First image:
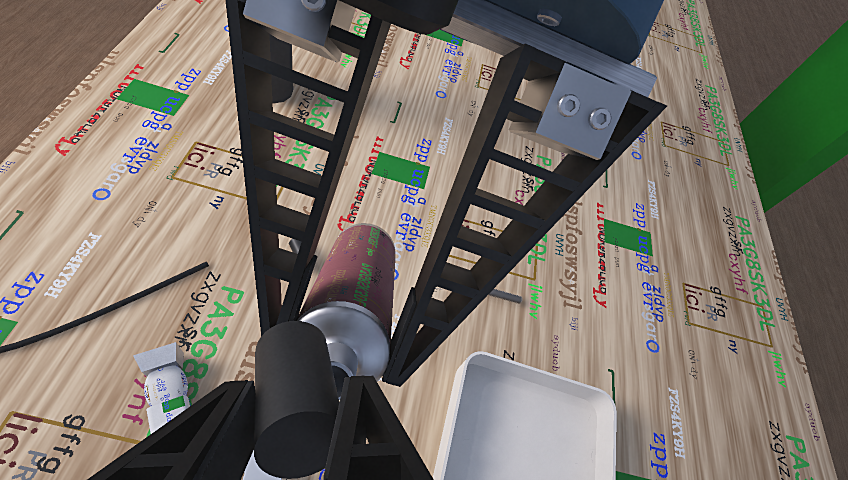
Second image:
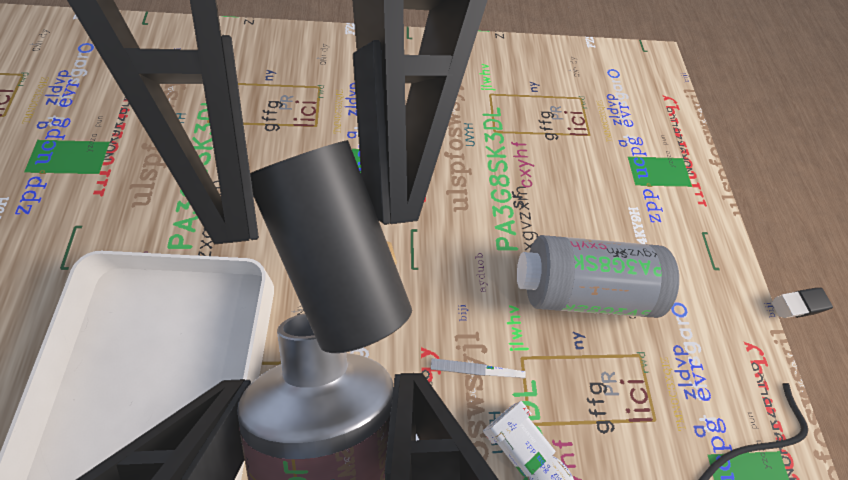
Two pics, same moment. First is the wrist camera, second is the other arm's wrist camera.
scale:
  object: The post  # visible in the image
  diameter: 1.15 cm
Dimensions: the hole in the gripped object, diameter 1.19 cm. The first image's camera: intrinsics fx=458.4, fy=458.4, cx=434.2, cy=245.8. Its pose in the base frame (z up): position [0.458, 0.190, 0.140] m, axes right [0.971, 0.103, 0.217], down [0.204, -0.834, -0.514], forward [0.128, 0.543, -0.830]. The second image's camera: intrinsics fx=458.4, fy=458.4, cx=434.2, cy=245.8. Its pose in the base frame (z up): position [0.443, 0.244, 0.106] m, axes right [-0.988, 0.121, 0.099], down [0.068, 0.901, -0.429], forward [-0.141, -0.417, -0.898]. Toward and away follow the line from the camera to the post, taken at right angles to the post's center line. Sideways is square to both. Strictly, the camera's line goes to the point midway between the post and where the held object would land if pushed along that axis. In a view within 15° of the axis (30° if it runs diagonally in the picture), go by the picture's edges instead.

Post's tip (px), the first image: [330, 382]
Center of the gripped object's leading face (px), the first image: [291, 349]
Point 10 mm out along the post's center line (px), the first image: [323, 408]
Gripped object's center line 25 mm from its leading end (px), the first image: [300, 431]
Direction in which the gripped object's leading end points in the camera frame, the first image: [-0.33, -0.41, 0.85]
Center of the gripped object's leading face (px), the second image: [367, 327]
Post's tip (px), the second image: [310, 324]
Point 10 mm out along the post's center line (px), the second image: [304, 270]
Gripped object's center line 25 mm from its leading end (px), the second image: [306, 180]
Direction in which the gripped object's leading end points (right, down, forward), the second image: [0.33, 0.92, 0.23]
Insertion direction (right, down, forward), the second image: [0.03, 0.96, 0.27]
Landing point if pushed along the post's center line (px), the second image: [368, 341]
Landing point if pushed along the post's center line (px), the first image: [294, 343]
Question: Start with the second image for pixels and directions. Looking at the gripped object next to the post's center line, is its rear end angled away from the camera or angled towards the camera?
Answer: Away
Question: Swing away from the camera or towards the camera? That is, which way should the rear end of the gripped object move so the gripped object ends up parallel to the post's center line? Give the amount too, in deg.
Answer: Towards, 6.0°
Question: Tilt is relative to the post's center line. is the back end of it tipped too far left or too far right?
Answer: left
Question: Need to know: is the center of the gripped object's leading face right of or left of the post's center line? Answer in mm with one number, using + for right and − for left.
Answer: 9
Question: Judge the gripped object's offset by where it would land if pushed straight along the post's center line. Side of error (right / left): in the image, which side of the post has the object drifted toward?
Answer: Right
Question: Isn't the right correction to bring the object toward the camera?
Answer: No
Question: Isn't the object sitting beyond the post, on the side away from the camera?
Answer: No
